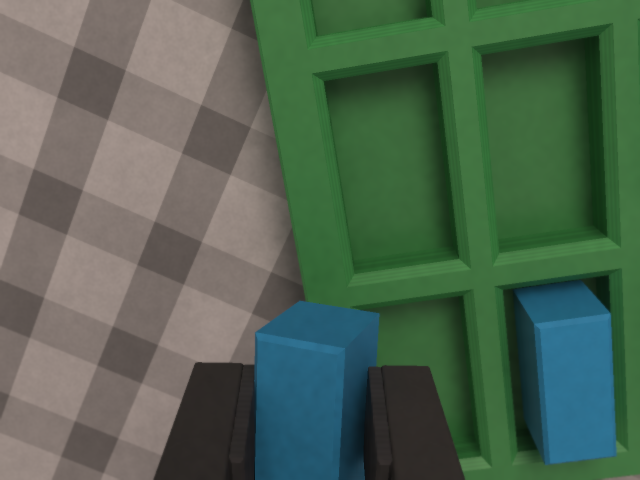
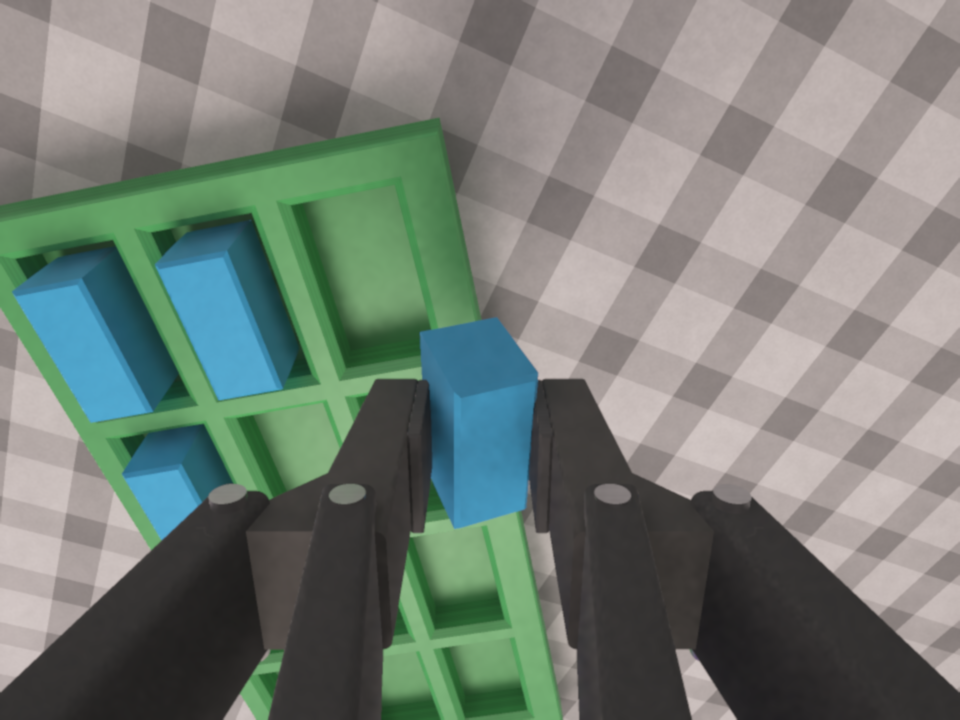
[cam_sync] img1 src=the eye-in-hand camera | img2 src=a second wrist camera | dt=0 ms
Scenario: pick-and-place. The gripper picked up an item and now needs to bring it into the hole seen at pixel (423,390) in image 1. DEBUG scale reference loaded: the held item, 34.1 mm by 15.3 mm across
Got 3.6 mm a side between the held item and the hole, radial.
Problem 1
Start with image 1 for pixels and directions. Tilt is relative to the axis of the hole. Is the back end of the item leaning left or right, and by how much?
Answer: Left, 19°

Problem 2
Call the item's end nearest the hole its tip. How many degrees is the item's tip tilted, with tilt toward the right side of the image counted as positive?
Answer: 19°

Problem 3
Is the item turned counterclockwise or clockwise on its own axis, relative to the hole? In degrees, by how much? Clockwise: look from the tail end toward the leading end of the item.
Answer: clockwise, 11 degrees

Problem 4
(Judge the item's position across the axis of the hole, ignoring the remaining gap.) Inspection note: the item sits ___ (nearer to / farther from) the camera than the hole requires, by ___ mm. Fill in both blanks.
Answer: Nearer to, 15.5 mm

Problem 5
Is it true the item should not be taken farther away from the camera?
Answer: No

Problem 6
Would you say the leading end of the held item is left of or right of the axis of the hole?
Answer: left

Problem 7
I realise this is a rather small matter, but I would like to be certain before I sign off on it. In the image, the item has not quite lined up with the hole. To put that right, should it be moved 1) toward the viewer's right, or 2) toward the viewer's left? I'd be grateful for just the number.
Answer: 1

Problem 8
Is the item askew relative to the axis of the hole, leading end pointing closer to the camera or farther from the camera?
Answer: farther

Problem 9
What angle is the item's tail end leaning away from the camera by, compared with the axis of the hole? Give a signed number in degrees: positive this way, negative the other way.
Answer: -9

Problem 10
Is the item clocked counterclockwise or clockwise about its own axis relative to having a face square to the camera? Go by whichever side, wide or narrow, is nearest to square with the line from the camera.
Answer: counterclockwise
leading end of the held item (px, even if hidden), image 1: (336, 392)
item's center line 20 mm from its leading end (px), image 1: (294, 440)
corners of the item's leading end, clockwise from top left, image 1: (306, 304), (375, 315), (365, 477), (300, 461)
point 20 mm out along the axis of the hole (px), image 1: (435, 442)
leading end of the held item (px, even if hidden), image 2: (457, 392)
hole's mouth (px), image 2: (367, 287)
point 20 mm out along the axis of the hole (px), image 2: (355, 329)
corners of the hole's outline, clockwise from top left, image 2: (288, 208), (393, 187), (436, 356), (344, 372)
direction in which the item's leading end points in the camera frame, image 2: [-0.36, -0.56, 0.75]
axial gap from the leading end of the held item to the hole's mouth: 23.7 mm
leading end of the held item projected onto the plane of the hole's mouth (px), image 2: (457, 336)
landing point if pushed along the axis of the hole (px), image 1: (336, 336)

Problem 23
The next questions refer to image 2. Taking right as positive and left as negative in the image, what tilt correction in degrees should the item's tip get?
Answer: 20°

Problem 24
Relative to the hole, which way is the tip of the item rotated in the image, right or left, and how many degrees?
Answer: Left, 20 degrees
